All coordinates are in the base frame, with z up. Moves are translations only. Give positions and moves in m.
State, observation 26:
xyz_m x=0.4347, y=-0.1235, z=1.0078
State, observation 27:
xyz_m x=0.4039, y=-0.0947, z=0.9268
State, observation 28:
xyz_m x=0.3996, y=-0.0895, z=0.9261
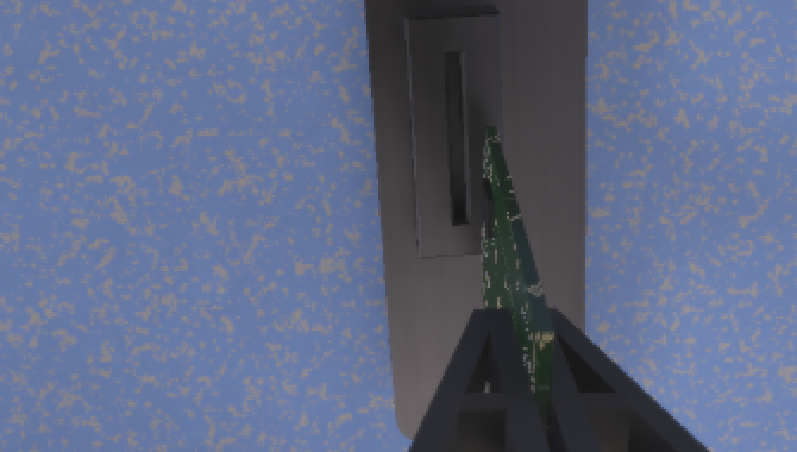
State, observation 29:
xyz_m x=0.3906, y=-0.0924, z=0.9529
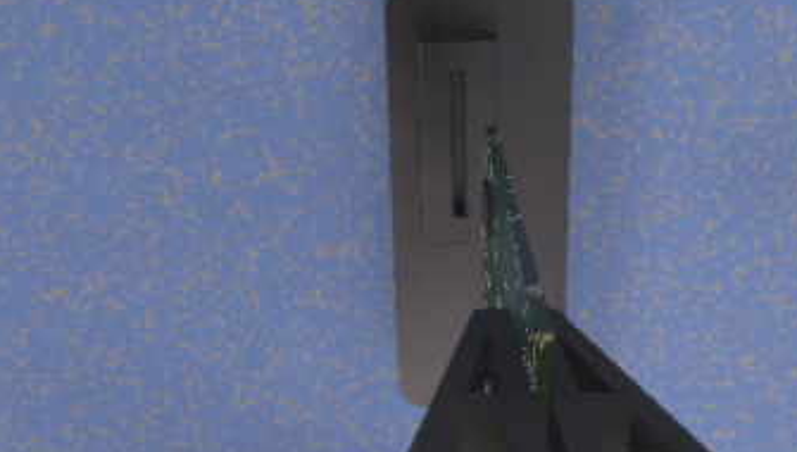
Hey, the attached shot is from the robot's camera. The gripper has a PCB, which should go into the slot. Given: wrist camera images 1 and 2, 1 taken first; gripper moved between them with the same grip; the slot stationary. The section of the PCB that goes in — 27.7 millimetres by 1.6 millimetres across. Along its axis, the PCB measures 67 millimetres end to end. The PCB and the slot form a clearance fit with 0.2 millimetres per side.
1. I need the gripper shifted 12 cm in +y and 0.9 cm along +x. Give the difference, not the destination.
x=0.0090, y=0.1200, z=0.0000
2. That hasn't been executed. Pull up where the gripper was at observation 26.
x=0.4347, y=-0.1235, z=1.0078
